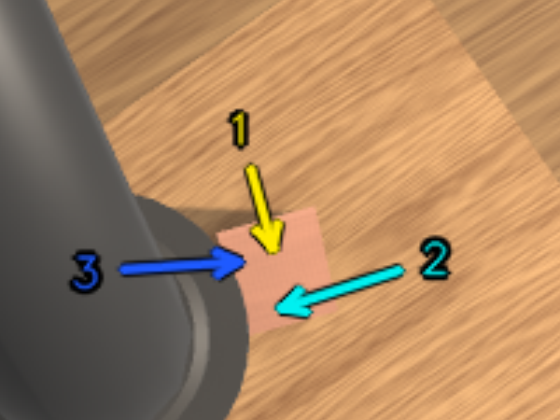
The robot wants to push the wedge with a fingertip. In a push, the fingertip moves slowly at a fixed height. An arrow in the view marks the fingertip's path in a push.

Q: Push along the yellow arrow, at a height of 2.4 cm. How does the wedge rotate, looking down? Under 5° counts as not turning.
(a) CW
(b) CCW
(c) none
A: c
